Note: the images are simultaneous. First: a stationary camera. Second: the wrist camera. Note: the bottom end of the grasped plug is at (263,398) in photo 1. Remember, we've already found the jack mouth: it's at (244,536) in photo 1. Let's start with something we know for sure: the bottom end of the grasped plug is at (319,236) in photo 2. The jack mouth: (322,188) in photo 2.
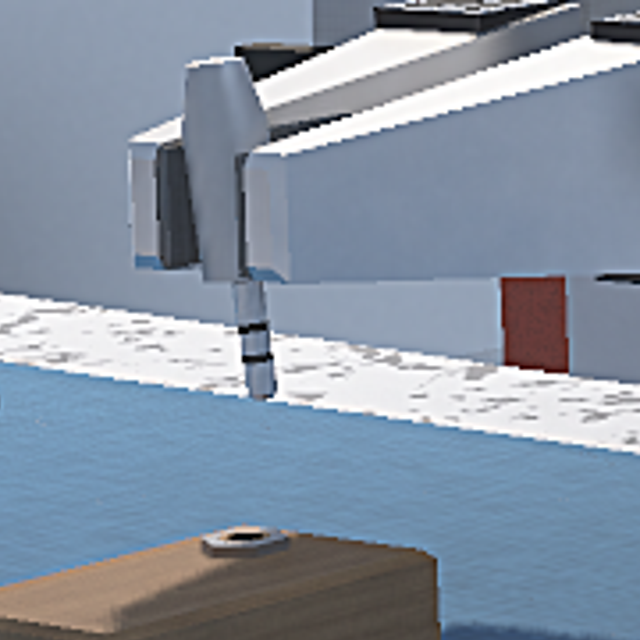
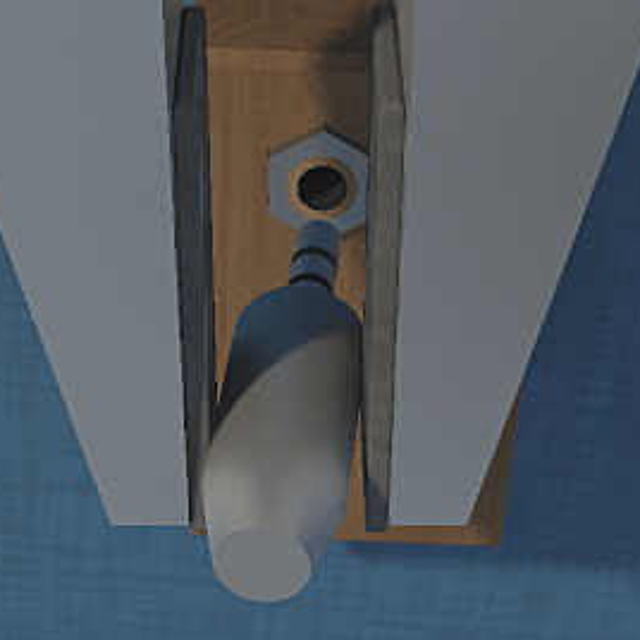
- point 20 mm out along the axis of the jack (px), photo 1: (234,361)
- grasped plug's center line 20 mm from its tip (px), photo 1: (238,222)
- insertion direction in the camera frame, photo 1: [0.07, 0.96, 0.26]
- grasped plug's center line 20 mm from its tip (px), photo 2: (291,393)
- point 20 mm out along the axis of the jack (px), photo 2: (319,320)
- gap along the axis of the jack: 15 mm
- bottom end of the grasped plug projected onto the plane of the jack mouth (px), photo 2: (321,139)
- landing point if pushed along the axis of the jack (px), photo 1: (270,529)

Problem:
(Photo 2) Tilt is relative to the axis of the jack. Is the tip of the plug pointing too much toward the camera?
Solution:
Yes

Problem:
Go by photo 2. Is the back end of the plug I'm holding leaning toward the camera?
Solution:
No.

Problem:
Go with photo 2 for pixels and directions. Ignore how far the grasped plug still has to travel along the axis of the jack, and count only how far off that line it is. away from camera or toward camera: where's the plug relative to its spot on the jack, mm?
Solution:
toward camera, 4 mm

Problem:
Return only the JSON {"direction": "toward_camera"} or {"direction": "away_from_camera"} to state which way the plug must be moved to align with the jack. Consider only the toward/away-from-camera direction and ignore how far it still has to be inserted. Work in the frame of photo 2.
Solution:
{"direction": "away_from_camera"}

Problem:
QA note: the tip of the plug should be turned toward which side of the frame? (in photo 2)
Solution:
Left

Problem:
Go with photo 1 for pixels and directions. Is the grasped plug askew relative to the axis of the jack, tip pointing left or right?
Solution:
right

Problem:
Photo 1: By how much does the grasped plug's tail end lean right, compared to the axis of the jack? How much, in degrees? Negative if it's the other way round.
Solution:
-5
